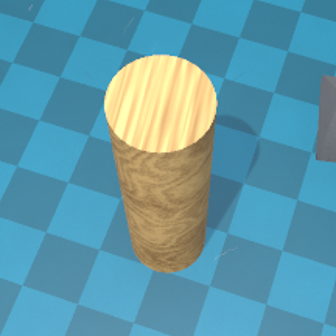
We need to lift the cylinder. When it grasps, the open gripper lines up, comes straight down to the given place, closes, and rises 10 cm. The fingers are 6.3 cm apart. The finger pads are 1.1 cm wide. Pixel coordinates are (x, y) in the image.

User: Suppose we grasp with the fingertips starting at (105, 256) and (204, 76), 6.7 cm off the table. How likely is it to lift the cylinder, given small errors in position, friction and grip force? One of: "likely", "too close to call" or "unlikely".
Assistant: likely
